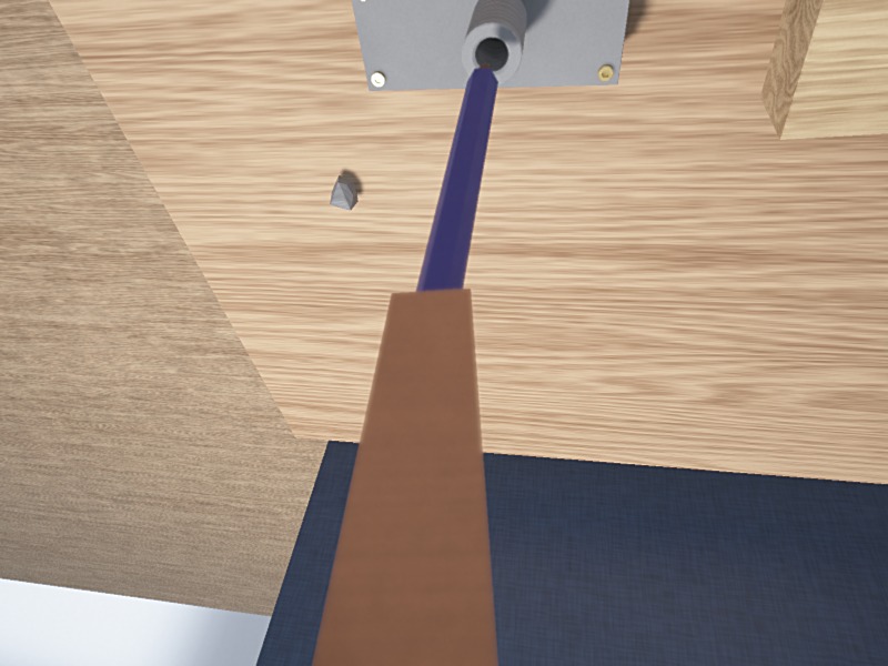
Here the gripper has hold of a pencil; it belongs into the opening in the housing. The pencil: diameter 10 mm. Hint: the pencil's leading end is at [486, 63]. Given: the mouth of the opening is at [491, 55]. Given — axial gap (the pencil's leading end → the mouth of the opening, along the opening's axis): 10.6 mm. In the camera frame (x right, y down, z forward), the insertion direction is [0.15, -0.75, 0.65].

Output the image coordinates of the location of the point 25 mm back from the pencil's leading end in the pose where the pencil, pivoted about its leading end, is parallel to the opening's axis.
[478, 99]
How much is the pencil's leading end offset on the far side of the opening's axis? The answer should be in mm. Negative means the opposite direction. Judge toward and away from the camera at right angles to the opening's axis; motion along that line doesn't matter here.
-1.6
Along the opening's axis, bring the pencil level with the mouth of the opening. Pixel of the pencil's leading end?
[489, 50]
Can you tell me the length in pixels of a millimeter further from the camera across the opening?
3.0
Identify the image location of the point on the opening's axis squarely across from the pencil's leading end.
[488, 69]
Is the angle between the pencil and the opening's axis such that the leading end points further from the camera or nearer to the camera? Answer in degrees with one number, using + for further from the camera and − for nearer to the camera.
-1
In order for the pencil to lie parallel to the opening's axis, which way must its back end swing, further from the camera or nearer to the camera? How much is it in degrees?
1° nearer
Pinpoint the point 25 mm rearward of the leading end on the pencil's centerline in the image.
[478, 101]
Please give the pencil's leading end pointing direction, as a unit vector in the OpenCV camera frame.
[0.14, -0.76, 0.63]
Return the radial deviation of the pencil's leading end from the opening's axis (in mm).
1.9
